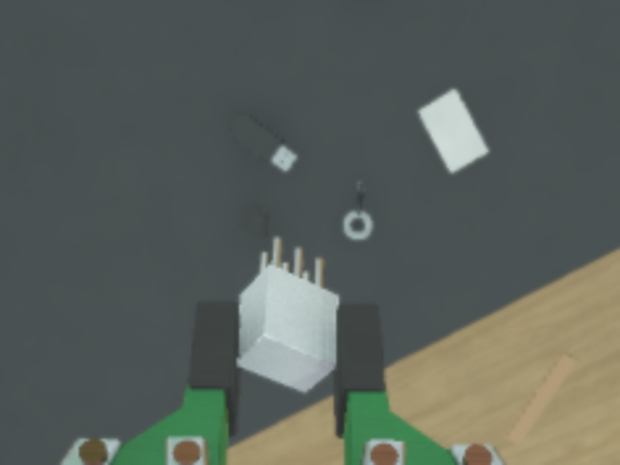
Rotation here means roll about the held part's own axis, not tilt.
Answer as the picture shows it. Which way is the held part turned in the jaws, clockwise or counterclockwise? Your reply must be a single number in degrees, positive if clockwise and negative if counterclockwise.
+32

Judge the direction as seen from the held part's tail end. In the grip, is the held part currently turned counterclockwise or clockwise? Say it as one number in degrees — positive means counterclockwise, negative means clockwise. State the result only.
-32

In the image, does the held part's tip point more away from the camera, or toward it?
Away
